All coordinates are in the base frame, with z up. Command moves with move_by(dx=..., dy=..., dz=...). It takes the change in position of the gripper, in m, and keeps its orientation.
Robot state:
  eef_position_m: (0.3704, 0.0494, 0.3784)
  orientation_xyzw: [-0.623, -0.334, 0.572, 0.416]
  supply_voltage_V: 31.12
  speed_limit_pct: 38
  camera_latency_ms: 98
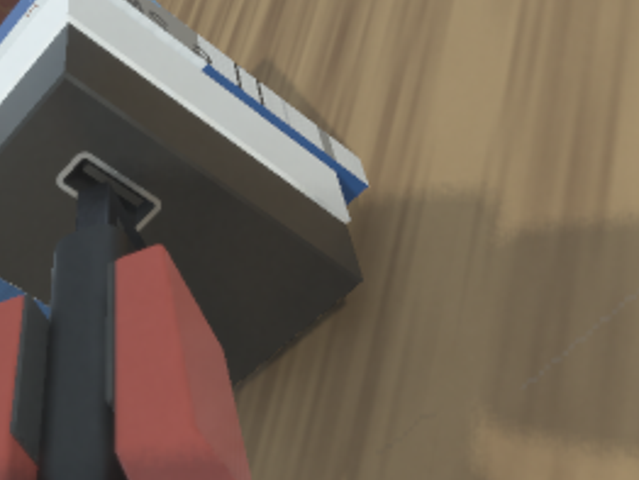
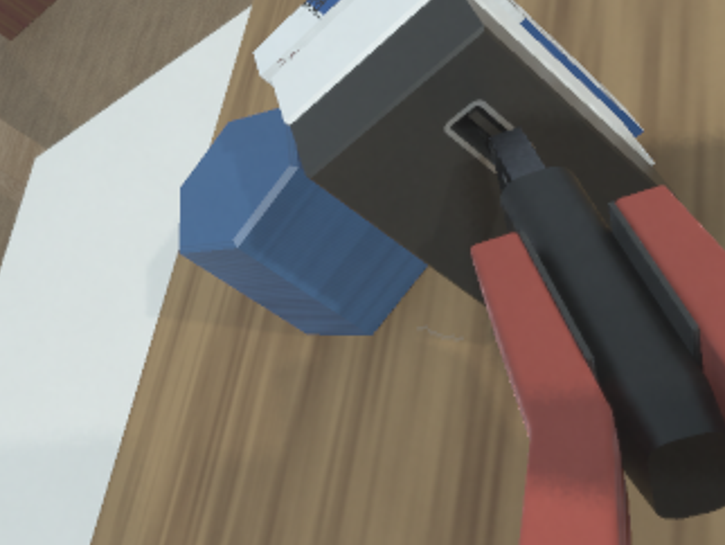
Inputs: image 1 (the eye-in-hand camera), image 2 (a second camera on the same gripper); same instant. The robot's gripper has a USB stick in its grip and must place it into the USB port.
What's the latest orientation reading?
[-0.623, -0.334, 0.572, 0.416]
